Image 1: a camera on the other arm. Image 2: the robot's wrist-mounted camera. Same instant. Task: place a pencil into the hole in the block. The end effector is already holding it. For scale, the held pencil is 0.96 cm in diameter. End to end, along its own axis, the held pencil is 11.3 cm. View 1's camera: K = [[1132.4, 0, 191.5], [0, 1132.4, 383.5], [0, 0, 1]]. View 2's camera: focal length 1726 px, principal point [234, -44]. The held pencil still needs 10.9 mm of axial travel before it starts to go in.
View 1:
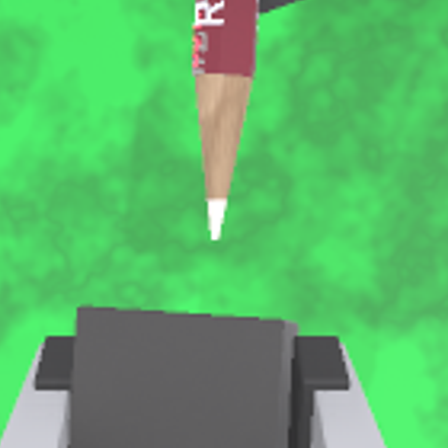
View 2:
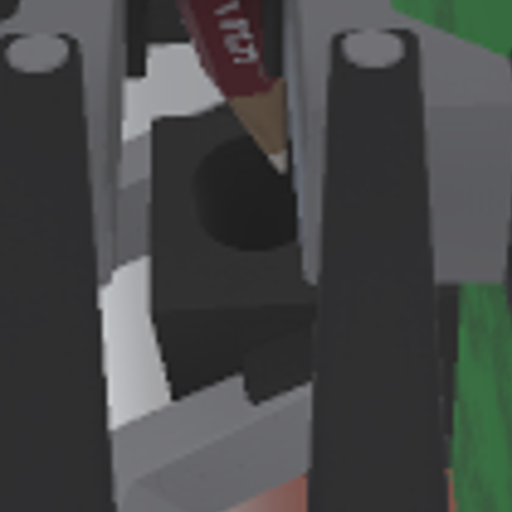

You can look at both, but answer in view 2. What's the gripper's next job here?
Swing the pencil's rear end 7 deg to the right, pivoting on its leading end. Shift the pencil 3.4 mm to the left and 3.7 mm away from the viewer. Then push it straight in.
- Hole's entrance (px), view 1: [182, 313]
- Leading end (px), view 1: [214, 239]
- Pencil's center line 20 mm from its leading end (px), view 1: [222, 97]
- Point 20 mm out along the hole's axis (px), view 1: [191, 171]
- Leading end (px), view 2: [282, 168]
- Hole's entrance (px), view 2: [256, 191]
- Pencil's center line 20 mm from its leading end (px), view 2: [250, 77]
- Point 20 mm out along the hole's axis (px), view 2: [245, 104]
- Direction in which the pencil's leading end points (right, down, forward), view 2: [0.19, 0.60, 0.78]
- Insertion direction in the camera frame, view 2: [0.07, 0.61, 0.79]
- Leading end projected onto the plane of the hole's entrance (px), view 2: [286, 214]
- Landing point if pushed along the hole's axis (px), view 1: [209, 315]
